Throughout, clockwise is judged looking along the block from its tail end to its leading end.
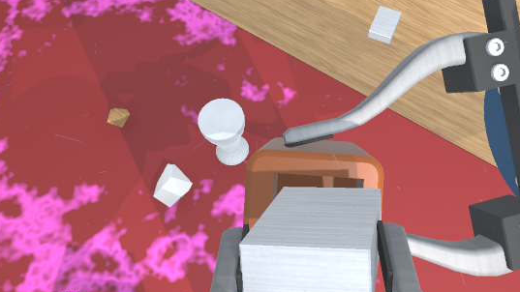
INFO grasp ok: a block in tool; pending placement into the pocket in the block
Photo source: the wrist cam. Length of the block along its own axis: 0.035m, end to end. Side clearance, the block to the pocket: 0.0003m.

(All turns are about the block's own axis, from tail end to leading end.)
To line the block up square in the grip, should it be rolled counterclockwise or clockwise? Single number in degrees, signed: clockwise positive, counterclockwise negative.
0.9
